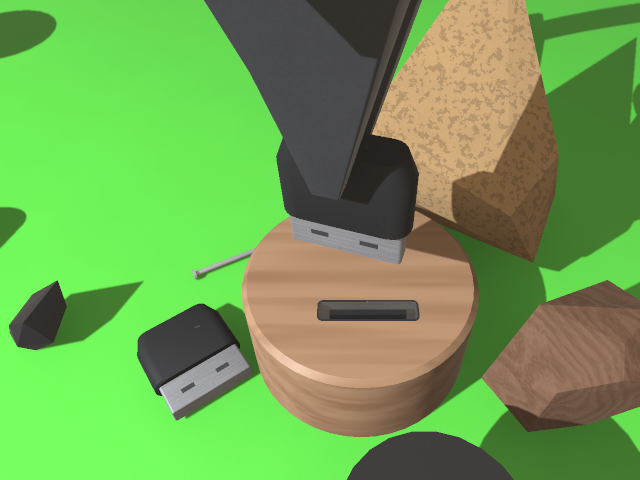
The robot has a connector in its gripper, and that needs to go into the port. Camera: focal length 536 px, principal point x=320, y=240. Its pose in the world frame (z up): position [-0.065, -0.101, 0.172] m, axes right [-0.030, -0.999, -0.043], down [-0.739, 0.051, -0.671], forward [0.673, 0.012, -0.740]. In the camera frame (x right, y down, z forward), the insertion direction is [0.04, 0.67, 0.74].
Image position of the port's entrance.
x=367, y=310
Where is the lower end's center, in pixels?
x=348, y=243
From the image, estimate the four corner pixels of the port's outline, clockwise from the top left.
x=319, y=301, x=416, y=301, x=418, y=319, x=318, y=319
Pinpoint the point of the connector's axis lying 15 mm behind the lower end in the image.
x=347, y=203
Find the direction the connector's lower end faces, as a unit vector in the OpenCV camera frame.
[0.06, 0.63, 0.77]
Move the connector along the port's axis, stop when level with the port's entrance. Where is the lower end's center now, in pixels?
x=348, y=312
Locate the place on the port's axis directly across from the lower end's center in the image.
x=370, y=241
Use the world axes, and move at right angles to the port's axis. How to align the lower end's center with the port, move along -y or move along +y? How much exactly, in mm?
5.9 mm -y
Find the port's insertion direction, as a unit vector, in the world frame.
[0.00, 0.00, -1.00]
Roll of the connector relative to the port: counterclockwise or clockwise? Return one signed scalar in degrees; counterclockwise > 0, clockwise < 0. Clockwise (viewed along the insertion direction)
-19
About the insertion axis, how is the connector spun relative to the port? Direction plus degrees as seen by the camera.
CW 19°
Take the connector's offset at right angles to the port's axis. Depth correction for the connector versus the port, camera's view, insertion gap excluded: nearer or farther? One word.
farther
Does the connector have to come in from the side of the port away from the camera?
No
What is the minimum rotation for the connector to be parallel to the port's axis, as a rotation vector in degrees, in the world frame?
[1, 3, 0]
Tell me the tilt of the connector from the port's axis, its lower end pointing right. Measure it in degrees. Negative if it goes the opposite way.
+1
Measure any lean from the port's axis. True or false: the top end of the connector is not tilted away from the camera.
True
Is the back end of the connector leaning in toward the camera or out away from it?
toward
